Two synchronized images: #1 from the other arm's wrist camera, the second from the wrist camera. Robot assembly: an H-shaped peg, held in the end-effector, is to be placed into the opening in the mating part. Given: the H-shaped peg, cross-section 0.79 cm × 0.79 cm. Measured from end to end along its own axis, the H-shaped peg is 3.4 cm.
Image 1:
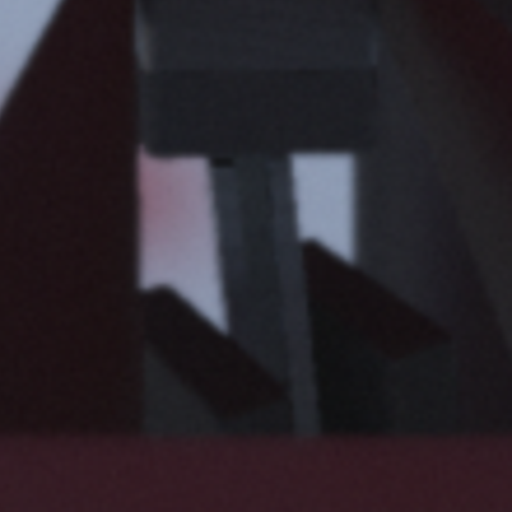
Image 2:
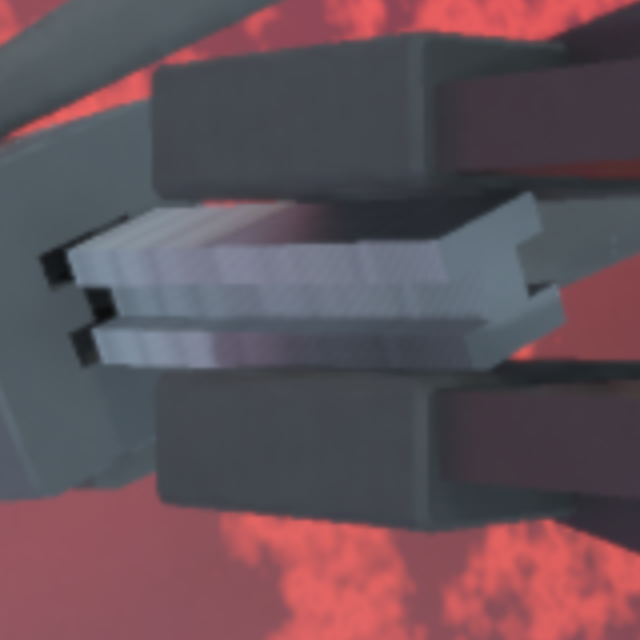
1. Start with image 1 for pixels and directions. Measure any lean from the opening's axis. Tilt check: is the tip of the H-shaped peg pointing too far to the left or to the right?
left

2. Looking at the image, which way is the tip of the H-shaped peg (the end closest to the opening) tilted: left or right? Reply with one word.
left

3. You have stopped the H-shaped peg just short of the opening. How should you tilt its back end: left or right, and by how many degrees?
Left, 5.7°

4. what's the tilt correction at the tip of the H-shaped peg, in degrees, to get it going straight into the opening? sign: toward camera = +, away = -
-3.0°

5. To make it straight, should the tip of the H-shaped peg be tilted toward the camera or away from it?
The tip should be tilted 3.0° away from the camera.
